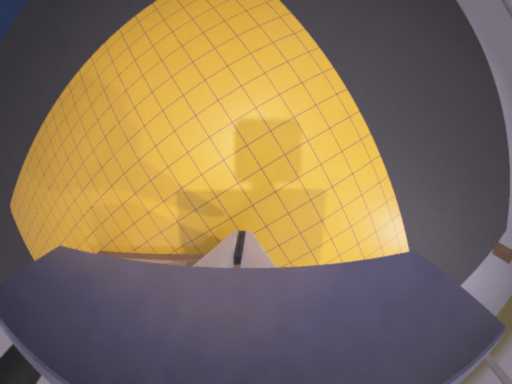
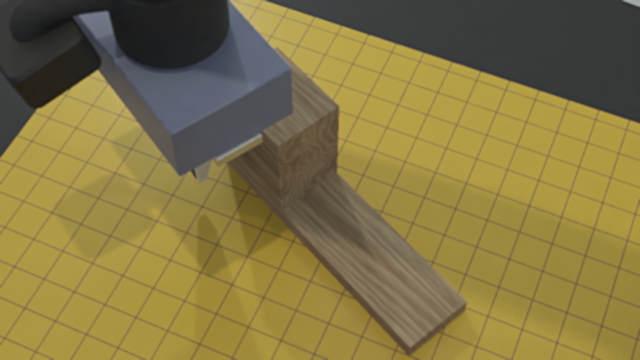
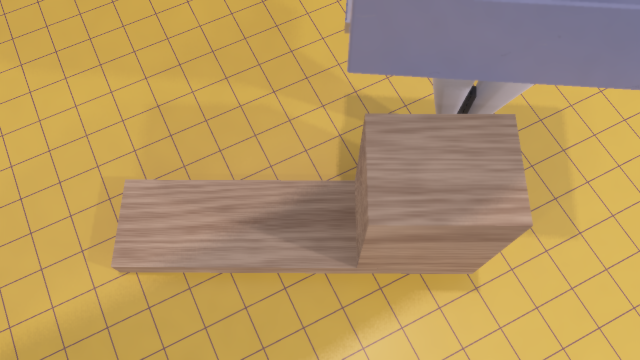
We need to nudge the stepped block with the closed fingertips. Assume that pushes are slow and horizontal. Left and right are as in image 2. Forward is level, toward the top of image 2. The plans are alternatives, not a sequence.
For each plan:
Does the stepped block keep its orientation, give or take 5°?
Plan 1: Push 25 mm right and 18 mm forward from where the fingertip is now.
No
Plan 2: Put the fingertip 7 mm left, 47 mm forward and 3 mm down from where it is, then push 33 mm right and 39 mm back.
No
